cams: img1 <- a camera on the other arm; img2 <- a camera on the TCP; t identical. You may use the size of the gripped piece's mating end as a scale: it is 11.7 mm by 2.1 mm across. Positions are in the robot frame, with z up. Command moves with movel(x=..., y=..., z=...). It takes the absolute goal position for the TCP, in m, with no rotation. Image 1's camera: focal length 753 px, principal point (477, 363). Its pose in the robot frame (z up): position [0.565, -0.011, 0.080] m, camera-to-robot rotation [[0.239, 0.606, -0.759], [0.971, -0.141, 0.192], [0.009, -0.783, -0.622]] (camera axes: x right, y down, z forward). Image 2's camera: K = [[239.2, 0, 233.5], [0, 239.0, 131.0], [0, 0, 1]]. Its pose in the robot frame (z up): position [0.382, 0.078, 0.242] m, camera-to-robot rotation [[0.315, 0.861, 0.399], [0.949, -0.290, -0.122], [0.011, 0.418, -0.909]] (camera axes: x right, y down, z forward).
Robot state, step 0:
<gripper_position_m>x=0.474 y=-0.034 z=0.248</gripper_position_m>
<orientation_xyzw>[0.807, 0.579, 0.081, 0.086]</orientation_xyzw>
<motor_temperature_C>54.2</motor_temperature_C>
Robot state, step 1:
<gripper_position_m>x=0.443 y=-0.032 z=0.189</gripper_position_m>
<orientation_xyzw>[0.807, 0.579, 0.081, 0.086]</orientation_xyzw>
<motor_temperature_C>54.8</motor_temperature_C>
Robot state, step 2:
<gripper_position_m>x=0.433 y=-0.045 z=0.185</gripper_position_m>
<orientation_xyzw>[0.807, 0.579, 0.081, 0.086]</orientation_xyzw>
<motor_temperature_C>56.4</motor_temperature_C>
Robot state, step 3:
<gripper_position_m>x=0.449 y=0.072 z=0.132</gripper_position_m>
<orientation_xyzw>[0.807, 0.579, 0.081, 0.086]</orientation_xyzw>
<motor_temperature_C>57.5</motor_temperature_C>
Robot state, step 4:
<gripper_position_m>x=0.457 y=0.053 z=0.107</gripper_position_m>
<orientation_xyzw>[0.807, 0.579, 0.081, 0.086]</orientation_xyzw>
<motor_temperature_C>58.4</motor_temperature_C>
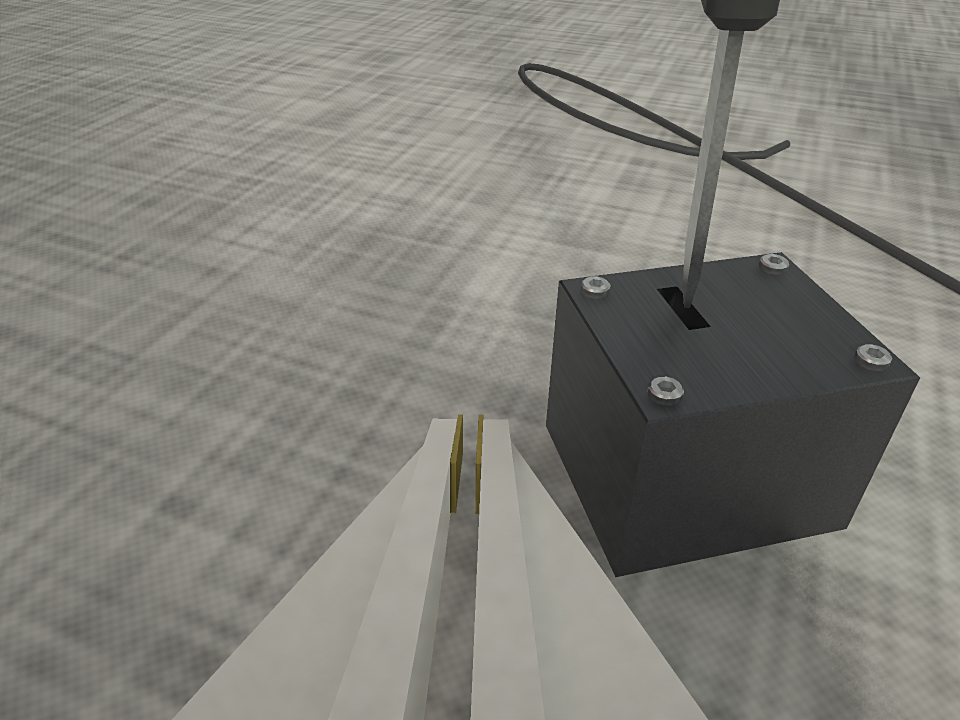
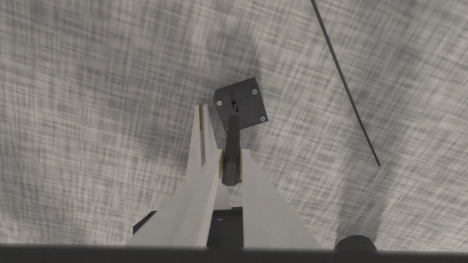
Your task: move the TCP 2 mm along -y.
movel(x=0.457, y=0.051, z=0.107)
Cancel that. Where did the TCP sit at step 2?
x=0.433 y=-0.045 z=0.185
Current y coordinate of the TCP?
0.053
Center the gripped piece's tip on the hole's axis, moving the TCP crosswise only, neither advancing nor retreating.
movel(x=0.457, y=0.053, z=0.107)
